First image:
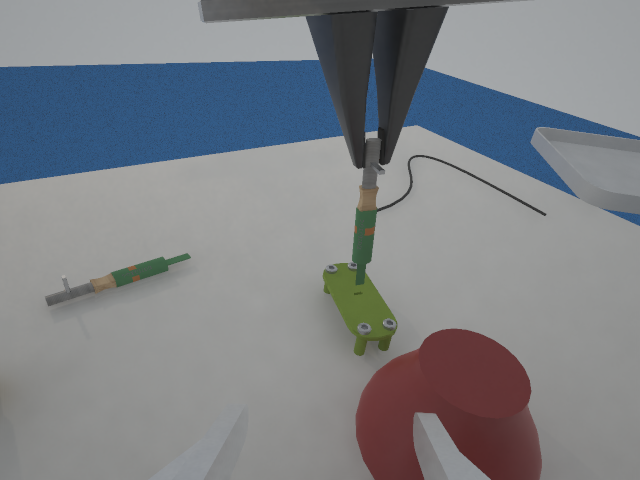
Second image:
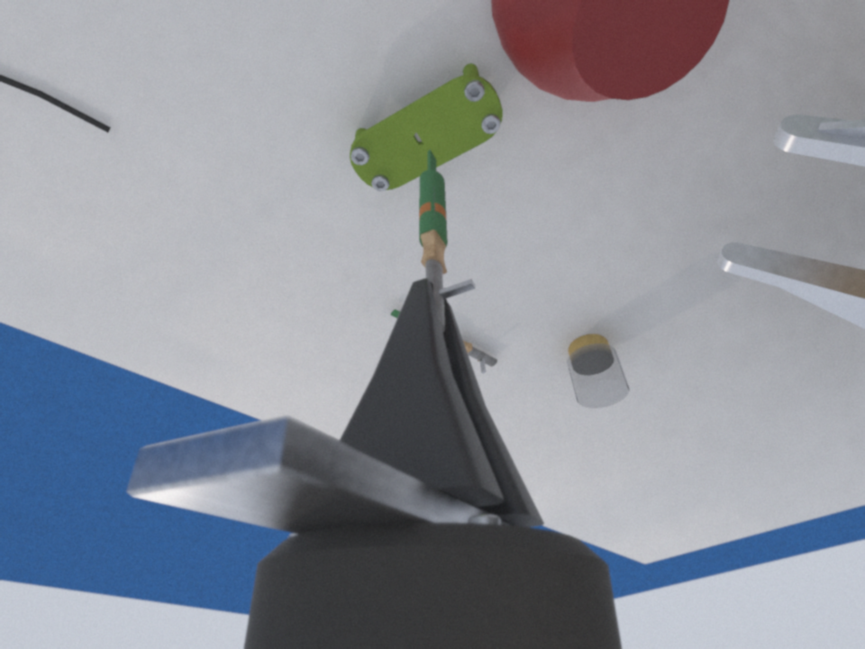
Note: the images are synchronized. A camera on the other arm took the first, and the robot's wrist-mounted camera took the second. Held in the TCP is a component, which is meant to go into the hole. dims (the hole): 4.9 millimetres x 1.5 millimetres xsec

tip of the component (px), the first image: [359, 284]
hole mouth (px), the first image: [358, 293]
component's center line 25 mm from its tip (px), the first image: [363, 237]
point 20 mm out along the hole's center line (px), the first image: [364, 260]
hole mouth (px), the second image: [418, 139]
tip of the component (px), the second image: [431, 154]
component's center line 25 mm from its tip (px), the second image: [432, 206]
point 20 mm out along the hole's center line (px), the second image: [419, 172]
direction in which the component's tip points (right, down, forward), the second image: [-0.02, -0.80, 0.60]
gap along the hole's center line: 9.0 mm
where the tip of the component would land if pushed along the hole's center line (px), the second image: [430, 140]
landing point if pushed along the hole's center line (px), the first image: [356, 298]
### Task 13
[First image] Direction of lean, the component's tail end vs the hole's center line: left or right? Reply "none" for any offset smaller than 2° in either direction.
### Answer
left
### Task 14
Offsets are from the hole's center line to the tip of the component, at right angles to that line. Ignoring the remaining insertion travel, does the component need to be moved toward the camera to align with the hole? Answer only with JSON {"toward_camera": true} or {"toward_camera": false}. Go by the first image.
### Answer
{"toward_camera": false}
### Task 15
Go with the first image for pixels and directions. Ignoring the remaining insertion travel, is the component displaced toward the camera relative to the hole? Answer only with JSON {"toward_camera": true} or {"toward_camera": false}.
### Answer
{"toward_camera": true}
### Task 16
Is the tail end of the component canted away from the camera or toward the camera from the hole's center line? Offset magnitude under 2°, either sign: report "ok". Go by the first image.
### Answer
ok
